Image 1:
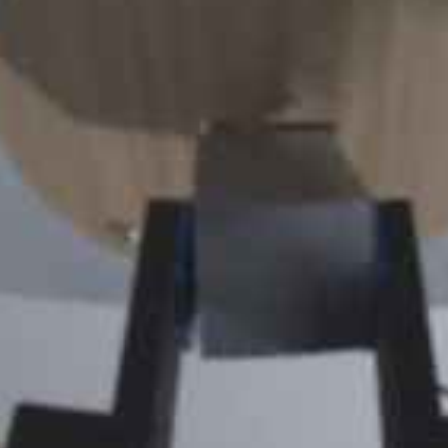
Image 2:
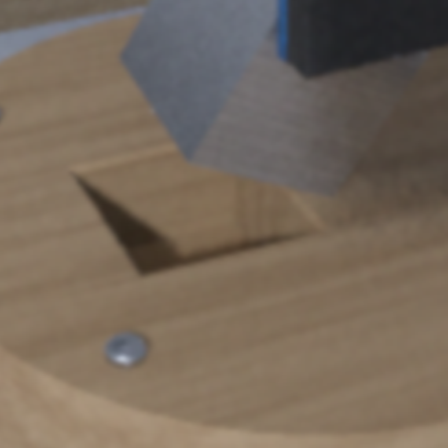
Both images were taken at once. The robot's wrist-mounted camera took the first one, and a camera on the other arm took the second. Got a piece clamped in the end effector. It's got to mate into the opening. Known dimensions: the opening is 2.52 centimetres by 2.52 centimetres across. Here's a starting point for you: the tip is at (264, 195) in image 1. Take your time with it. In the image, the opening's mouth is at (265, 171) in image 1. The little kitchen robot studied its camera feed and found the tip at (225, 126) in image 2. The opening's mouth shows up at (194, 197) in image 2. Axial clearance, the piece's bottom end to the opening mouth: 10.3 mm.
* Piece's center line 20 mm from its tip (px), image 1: (274, 235)
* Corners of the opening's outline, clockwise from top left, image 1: (197, 122), (333, 123), (328, 213), (204, 212)
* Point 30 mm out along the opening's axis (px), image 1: (262, 293)
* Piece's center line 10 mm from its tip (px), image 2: (262, 65)
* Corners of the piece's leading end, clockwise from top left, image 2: (118, 57), (256, 96), (332, 198), (188, 163)
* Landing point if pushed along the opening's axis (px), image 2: (222, 191)
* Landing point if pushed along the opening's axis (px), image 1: (265, 156)
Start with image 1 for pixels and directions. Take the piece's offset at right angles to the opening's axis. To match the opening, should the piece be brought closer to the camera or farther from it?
Farther
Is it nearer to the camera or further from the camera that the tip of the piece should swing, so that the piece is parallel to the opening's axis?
Nearer
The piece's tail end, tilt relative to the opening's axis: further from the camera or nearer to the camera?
Nearer
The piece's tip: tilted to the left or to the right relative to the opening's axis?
Left
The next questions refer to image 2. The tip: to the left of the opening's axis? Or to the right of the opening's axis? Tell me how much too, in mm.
4 mm right
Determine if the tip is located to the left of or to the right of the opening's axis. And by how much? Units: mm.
4 mm right
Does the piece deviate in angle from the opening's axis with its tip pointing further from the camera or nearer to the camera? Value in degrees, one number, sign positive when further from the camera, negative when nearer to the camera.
-7
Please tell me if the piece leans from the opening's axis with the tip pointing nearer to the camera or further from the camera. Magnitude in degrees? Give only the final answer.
7° nearer
